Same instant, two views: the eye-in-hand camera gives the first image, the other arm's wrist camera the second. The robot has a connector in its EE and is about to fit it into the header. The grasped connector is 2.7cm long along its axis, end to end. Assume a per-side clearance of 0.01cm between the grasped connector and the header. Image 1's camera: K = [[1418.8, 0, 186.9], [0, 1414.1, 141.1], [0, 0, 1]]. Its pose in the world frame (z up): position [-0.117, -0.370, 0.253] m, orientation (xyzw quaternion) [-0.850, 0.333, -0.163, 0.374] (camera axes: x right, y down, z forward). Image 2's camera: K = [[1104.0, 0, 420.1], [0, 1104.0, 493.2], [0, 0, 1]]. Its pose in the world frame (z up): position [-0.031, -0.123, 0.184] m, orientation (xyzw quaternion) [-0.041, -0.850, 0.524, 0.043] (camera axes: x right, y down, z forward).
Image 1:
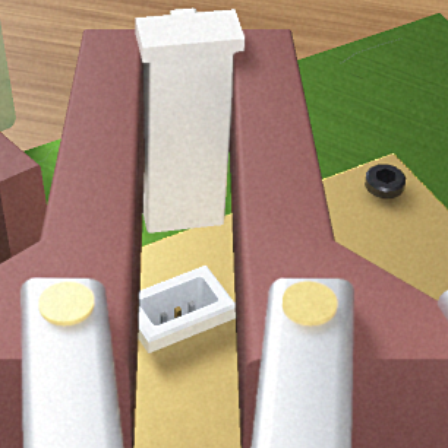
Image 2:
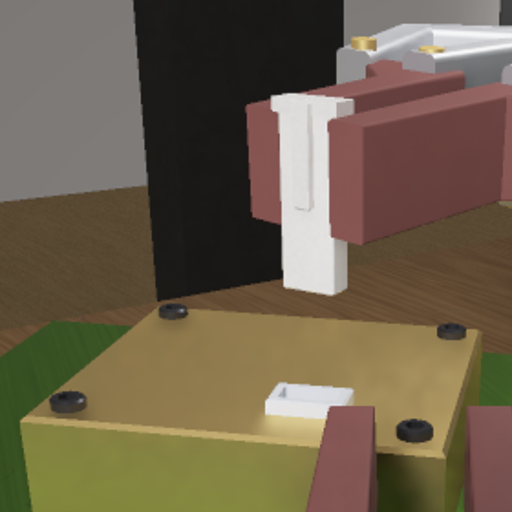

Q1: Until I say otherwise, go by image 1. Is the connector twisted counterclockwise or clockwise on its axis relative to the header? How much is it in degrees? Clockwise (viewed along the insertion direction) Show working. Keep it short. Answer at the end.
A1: Across its tip, its midline runs from (144, 221) to (220, 212)
Matched to the header, that would run from (148, 229) to (216, 204)
So it's rolled about 19° clockwise
=> 19° clockwise
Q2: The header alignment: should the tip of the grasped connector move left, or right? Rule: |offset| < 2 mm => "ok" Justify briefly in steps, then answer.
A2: Tip at (182, 216), header at (178, 300)
Gap along the axis ≈ 16.5 mm
Pushed straight in, it lands at (179, 311)
Its miss has a component of 1.4 px right
Scale that way ≈ 8.07 px/mm
Offset = 1.4 / 8.07 = 0.2 mm
=> ok
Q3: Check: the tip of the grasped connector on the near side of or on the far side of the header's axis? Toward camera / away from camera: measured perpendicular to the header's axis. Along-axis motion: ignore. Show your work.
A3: Image 1: tip at (182, 216), header at (178, 300)
Image 2: tip at (315, 288), header at (309, 393)
Let g be the gap along the axis, d the offset away from image 1's camera, and s the offset to the right in image 1
s ≈ 0.2 mm
In image 1 it looks 9.7 mm out along the axis: 0.67 g + 0.75 d = 9.7
In image 2 it looks 15.9 mm out along the axis: 0.93 g - 0.26 d + 0.25 s = 15.9
Solving: g = 16.5 mm, d = -1.8 mm
=> near side
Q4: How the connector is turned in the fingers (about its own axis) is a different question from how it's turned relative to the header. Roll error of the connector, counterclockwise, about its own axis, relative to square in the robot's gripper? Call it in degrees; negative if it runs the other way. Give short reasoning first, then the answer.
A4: Across its tip, its midline runs from (144, 221) to (220, 212)
Square in the fingers, that would run from (143, 216) to (221, 217)
So it's rolled about 10° counterclockwise
=> 10
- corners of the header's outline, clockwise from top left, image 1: (136, 300), (201, 275), (220, 300), (154, 327)
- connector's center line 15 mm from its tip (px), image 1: (186, 119)
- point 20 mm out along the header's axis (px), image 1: (182, 184)
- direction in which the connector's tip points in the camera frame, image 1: [-0.03, 0.74, 0.67]
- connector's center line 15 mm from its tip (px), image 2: (314, 187)
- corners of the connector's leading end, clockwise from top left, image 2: (282, 287), (298, 280), (348, 289), (333, 296)
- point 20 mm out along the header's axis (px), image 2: (307, 268)
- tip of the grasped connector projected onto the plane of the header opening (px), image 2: (316, 390)
